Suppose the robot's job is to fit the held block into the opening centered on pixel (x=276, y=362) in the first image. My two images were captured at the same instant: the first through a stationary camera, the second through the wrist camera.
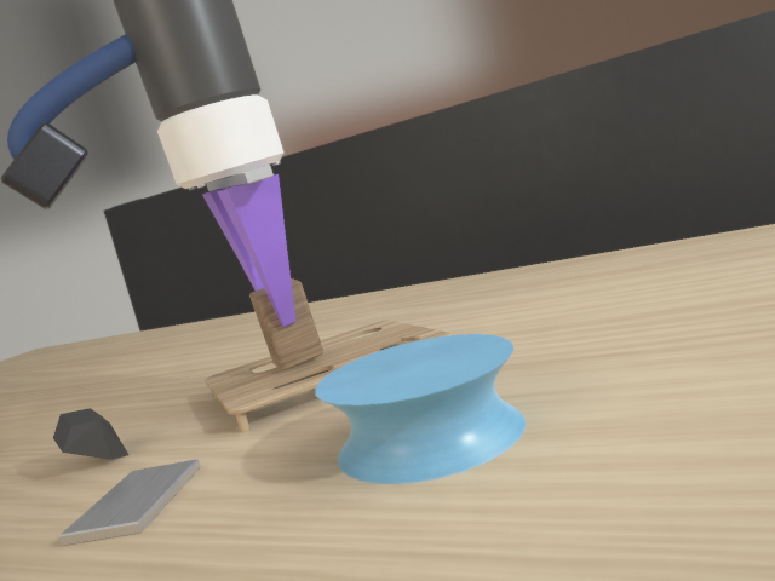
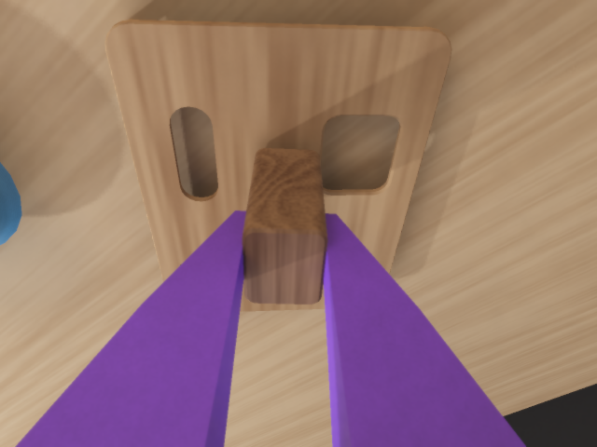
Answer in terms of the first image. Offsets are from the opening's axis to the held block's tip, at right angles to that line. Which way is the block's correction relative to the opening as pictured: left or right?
Left
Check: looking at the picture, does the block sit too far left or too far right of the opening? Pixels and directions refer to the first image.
Too far right
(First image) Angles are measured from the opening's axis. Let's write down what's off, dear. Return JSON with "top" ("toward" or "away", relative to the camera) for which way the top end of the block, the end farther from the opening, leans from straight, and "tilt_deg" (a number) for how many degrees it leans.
{"top": "toward", "tilt_deg": 5.0}
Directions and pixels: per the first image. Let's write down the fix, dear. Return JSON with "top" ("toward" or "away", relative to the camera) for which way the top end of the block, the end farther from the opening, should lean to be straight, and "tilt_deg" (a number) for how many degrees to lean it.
{"top": "away", "tilt_deg": 5.0}
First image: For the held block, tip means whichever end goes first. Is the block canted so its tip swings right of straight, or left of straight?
Right
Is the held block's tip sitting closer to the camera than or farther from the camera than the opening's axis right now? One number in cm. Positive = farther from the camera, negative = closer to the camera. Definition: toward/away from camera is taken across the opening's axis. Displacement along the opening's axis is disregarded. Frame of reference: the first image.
-2.36
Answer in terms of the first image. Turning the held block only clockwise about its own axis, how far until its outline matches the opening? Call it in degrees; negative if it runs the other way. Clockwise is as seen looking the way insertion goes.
0.0
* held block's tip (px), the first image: [298, 358]
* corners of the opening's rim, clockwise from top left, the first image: [248, 366], [295, 351], [306, 357], [256, 373]
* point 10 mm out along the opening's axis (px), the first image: [272, 347]
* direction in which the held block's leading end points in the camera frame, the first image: [0.28, 0.93, 0.24]
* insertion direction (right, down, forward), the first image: [0.23, 0.96, 0.14]
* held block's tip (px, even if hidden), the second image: [286, 182]
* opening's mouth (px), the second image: [358, 157]
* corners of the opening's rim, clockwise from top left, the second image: [325, 116], [404, 117], [386, 193], [318, 193]
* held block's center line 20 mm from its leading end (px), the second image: [285, 215]
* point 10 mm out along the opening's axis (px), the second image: [363, 173]
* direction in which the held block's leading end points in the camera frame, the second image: [-0.01, -0.60, 0.80]
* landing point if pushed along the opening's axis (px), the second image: [286, 177]
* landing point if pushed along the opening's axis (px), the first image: [300, 363]
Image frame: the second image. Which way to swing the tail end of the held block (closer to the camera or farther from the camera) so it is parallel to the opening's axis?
farther
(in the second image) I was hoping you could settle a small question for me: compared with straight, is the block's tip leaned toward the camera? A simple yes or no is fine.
No
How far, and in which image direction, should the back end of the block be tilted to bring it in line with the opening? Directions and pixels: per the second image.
2.9° to the right
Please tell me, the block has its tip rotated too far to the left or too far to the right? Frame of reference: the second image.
Too far to the right.
